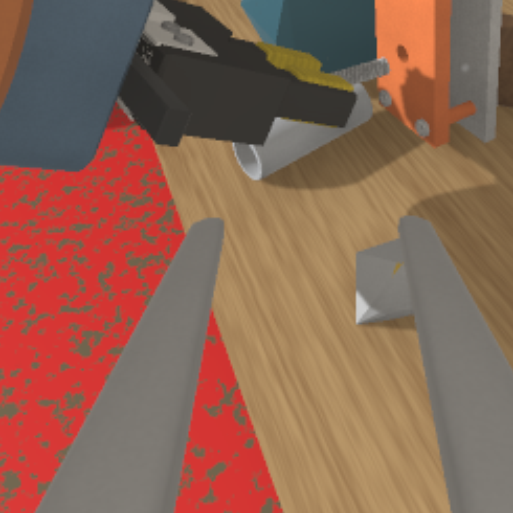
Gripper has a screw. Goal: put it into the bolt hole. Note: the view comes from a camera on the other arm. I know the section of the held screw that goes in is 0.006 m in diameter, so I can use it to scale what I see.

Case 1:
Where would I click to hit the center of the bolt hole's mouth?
(402,53)

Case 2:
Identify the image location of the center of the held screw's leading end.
(386,65)

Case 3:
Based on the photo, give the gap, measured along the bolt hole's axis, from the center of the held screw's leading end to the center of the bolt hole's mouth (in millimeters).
9

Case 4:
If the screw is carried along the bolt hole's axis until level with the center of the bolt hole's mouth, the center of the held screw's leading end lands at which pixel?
(409,57)

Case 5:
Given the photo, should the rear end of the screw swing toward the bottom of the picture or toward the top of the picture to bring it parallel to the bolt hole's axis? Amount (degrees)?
3° down

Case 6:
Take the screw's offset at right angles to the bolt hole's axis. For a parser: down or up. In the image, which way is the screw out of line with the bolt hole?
down

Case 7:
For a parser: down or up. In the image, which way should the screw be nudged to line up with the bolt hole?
up

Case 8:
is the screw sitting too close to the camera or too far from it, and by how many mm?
too close to the camera, 4 mm

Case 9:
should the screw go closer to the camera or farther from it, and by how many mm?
farther from the camera, 4 mm
